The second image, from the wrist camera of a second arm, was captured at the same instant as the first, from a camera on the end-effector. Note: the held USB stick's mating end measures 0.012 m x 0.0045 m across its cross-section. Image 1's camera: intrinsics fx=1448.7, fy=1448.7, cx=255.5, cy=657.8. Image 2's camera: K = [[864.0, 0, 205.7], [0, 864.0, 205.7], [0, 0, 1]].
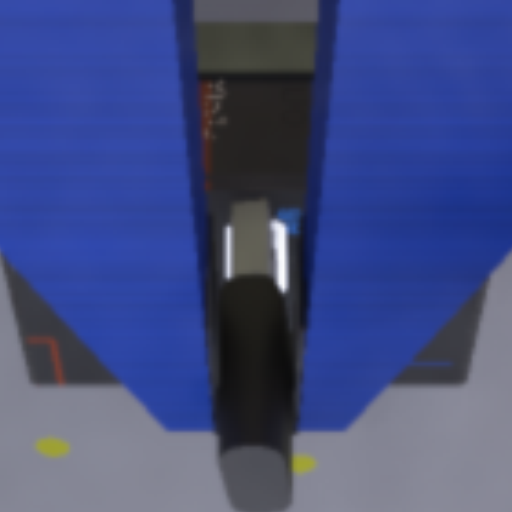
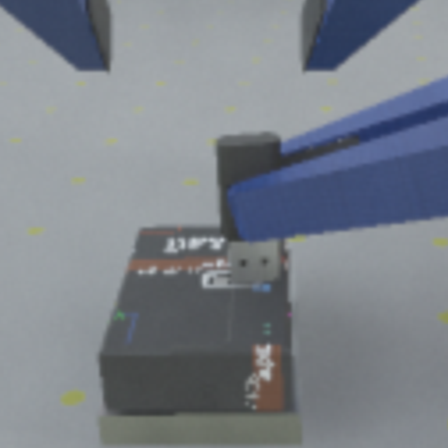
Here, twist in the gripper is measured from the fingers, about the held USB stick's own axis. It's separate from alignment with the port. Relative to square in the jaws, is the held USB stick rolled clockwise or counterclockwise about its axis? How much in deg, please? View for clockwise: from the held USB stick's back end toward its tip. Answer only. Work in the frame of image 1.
8 degrees counterclockwise
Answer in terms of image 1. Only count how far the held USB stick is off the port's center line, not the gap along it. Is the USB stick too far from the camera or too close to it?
Too close to the camera, by 5.3 mm.
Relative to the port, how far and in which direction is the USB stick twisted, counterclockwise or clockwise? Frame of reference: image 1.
It's twisted 8° counterclockwise.
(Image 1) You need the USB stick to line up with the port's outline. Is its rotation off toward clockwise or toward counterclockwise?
It's off toward counterclockwise.
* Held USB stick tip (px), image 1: (256, 233)
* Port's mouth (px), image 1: (256, 261)
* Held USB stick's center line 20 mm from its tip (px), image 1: (256, 365)
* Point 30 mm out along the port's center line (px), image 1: (257, 460)
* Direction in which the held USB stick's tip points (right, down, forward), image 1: [0.00, -0.91, 0.42]
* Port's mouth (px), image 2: (232, 279)
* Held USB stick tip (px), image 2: (254, 278)
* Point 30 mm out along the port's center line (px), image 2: (226, 165)
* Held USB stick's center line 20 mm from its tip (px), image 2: (250, 203)
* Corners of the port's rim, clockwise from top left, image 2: (208, 275), (258, 273), (257, 283), (206, 284)
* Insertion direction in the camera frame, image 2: [0.06, 0.91, 0.40]
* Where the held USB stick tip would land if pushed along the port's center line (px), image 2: (254, 278)
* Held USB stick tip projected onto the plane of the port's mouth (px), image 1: (256, 232)
